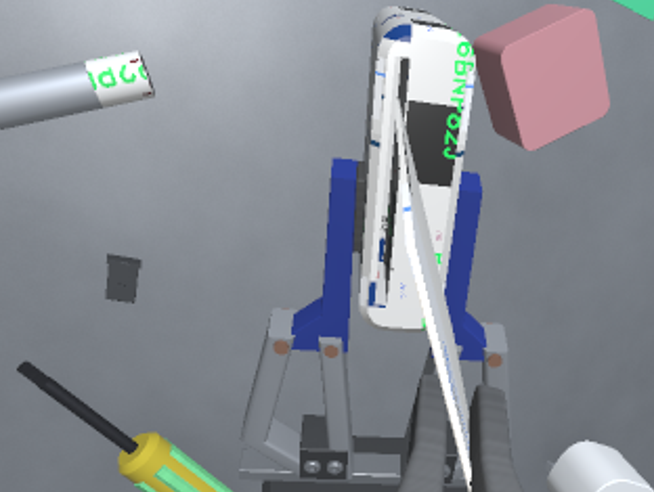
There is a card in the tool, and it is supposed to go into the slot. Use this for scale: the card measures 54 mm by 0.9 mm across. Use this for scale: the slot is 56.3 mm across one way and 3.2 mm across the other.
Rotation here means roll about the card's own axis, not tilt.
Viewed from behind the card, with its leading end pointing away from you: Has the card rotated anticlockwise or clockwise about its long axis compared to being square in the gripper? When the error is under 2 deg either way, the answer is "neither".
Anticlockwise
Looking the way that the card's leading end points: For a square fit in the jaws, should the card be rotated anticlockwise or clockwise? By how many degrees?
25 deg clockwise
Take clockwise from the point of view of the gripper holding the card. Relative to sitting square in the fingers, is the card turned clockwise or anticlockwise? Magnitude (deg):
25 deg anticlockwise
